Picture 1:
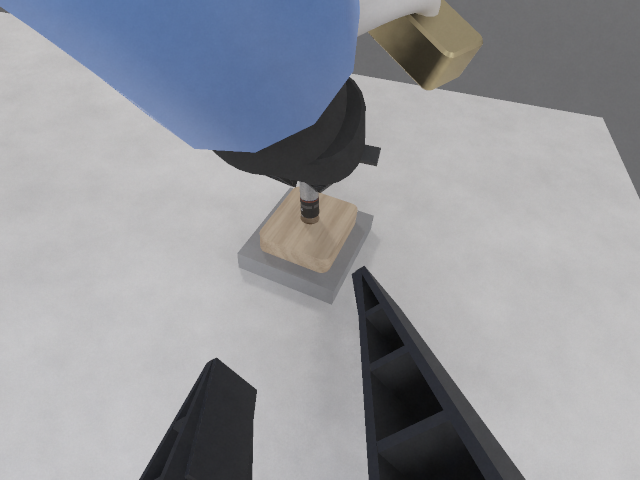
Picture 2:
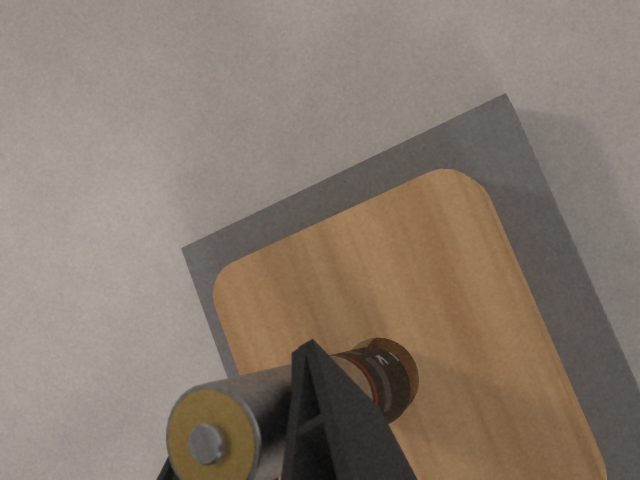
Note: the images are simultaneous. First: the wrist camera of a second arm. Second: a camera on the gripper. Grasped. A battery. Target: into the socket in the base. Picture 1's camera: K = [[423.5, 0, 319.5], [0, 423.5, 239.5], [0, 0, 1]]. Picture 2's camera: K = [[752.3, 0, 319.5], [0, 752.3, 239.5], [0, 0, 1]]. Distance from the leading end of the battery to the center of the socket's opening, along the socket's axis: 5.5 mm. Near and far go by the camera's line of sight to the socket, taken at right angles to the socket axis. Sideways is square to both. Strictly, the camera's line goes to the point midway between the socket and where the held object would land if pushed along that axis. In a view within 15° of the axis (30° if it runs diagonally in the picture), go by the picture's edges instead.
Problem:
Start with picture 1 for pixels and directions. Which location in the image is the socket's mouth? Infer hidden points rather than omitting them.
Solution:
(309, 217)
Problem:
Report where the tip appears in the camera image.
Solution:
(310, 213)
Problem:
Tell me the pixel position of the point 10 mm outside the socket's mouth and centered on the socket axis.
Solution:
(310, 208)
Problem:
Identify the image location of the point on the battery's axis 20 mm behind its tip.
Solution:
(309, 191)
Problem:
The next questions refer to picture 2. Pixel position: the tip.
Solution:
(373, 386)
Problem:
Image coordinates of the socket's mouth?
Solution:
(379, 377)
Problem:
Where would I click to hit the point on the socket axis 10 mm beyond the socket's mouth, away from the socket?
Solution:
(364, 386)
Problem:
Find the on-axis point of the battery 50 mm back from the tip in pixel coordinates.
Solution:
(209, 442)
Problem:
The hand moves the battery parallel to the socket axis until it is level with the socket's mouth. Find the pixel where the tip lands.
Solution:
(382, 381)
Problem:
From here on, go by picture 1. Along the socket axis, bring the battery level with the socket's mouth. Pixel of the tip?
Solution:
(309, 218)
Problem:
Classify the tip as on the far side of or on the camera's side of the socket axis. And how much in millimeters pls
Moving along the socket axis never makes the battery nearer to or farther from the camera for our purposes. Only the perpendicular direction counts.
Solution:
Camera's side, 0.8 mm
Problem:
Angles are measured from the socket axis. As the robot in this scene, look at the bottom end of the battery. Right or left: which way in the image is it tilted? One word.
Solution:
right
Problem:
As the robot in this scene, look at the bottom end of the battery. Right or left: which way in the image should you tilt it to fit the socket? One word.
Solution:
left
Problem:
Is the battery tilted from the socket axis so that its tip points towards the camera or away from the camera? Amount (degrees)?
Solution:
Towards, 6°
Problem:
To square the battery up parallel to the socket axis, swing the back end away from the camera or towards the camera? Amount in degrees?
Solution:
Towards, 6°
